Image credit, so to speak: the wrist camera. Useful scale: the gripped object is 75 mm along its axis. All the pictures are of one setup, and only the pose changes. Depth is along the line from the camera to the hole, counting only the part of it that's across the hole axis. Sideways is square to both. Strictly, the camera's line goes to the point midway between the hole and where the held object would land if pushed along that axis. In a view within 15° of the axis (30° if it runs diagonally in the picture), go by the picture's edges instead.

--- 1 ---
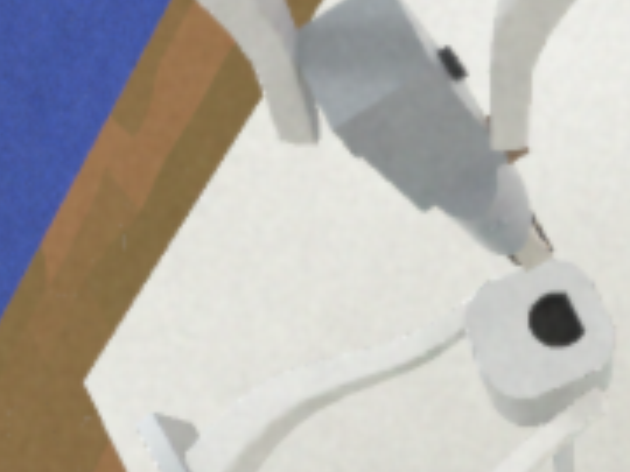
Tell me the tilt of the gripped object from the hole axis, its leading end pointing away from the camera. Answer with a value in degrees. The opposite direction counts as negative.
6
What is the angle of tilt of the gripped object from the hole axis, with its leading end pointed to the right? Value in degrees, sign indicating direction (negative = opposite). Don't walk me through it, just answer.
14
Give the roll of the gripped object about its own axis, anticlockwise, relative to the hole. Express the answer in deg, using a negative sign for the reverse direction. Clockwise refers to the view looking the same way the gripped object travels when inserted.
2

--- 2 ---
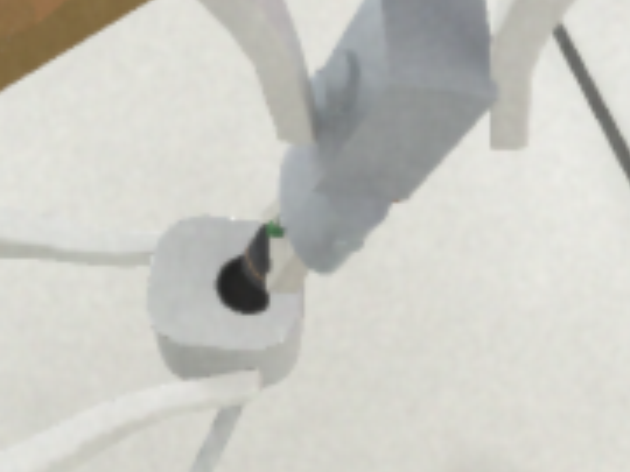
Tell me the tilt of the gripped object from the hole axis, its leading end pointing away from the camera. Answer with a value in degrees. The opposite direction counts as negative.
4
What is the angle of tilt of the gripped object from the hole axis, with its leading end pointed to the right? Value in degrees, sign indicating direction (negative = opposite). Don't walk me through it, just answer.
-17
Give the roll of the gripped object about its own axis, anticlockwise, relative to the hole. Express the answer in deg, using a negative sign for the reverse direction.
10

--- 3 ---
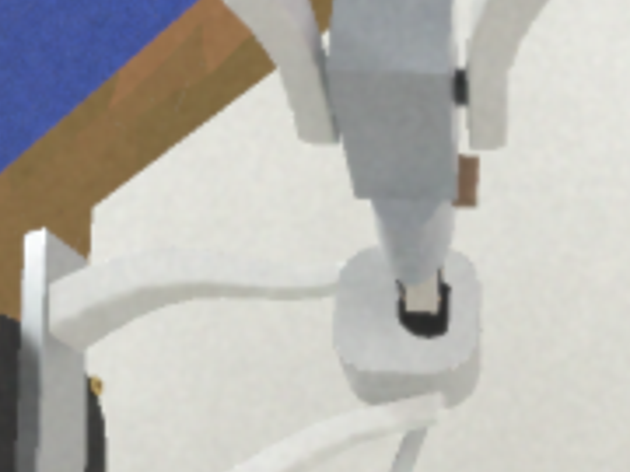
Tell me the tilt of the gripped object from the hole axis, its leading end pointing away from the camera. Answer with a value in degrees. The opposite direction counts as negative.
0
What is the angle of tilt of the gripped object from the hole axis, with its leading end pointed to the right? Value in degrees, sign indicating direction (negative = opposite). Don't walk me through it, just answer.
0
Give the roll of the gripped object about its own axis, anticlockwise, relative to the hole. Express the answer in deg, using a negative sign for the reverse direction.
0

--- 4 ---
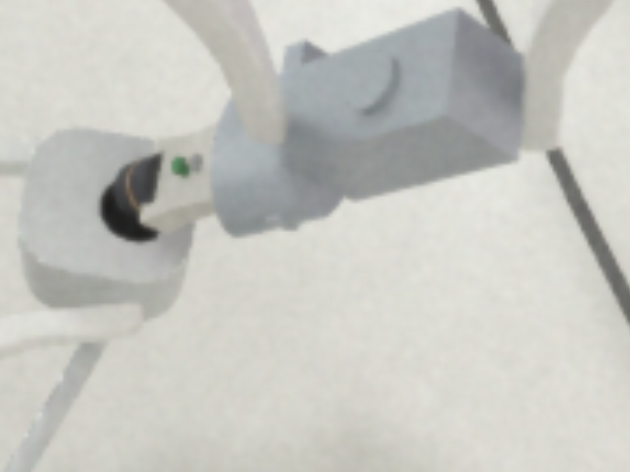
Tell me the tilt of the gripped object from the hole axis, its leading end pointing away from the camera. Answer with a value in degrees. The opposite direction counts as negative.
7
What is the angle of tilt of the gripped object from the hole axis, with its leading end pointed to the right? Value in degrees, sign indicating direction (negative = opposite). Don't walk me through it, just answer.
-32
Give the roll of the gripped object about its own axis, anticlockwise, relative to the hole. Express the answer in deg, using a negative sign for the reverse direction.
0

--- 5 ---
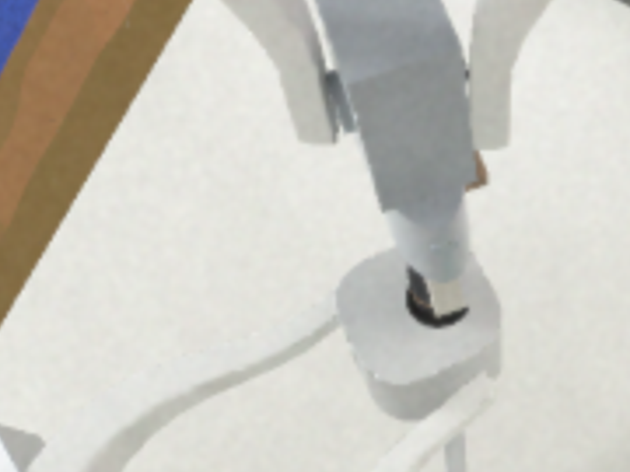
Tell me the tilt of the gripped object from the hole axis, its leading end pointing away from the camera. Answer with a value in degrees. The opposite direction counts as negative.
-1
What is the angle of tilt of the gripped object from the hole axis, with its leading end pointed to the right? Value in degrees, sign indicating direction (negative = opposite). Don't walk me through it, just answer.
1
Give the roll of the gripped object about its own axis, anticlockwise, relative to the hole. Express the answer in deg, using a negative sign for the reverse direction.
-6

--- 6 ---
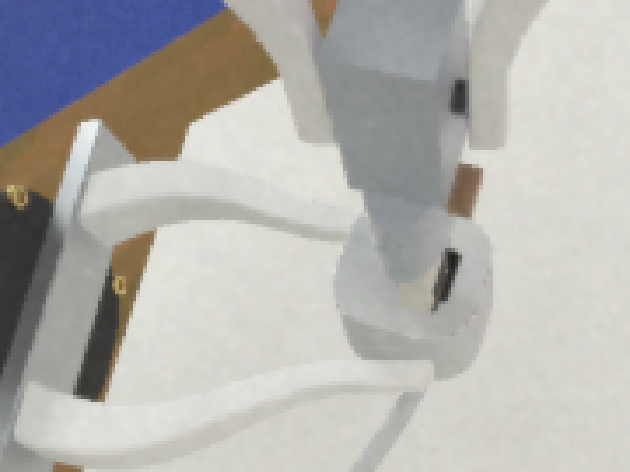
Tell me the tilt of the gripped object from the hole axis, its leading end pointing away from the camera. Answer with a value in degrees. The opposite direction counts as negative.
0
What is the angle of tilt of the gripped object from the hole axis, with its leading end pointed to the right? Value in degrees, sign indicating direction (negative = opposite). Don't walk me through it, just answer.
0
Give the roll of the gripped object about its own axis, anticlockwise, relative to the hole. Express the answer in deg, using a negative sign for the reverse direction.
2

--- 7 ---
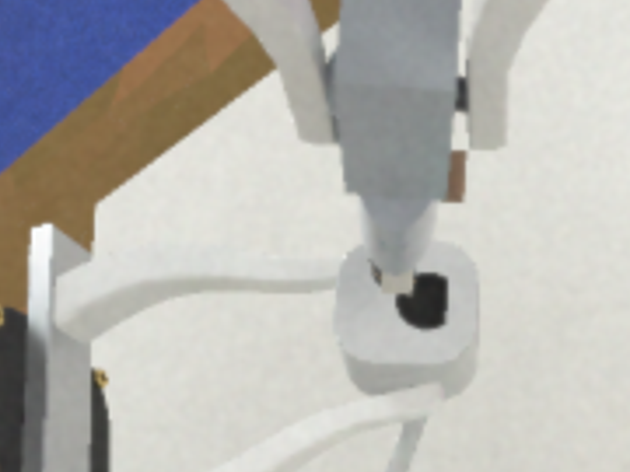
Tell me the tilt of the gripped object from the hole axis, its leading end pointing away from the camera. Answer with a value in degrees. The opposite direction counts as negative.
5
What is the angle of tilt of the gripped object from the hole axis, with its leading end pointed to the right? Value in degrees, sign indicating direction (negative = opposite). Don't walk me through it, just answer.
-4
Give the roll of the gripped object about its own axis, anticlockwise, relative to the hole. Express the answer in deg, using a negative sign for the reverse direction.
0

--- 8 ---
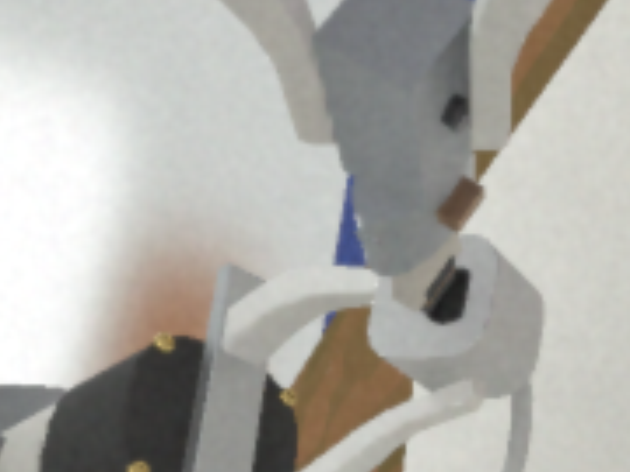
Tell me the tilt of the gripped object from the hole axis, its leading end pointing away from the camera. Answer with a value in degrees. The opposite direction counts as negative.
22
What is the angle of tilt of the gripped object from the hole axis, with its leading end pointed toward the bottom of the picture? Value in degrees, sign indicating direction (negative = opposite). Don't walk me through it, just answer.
17
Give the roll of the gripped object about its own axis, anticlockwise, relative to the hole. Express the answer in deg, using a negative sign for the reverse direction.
-23
